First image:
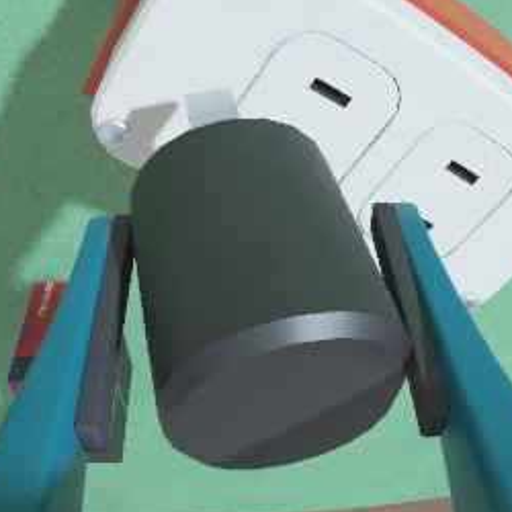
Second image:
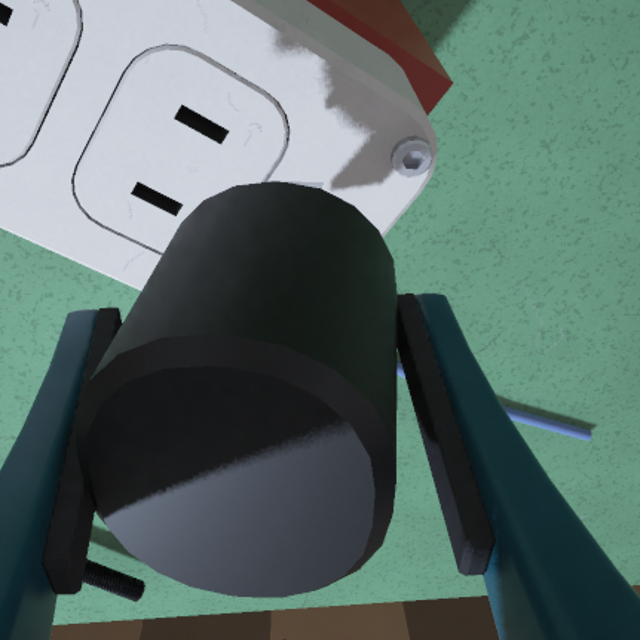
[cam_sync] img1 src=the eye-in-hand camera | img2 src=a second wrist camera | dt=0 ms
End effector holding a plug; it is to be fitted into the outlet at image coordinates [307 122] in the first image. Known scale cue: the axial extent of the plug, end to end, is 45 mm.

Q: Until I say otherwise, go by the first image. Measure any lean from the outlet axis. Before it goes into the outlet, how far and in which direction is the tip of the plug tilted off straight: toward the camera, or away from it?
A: 7° toward the camera
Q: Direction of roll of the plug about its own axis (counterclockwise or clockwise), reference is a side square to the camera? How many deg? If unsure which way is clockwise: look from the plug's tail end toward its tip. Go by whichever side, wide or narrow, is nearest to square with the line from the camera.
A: 9° clockwise
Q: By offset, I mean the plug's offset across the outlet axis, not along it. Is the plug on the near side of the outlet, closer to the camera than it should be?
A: Yes
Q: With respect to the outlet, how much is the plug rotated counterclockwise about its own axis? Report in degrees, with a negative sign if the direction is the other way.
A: 34
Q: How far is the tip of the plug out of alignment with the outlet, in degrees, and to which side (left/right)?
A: 10 degrees, left
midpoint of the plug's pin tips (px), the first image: [209, 131]
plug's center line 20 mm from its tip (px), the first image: [237, 229]
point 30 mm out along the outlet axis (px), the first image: [332, 245]
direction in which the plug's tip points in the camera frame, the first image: [-0.22, -0.69, 0.69]
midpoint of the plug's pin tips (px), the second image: [297, 233]
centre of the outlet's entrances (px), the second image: [178, 163]
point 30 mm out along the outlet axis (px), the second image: [162, 298]
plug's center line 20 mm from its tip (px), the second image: [275, 316]
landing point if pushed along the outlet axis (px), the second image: [291, 193]
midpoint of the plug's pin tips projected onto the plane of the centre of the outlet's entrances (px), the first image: [211, 97]
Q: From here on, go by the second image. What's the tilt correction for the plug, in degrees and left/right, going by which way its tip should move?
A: 11° left
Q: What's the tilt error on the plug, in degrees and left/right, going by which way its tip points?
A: 11° right
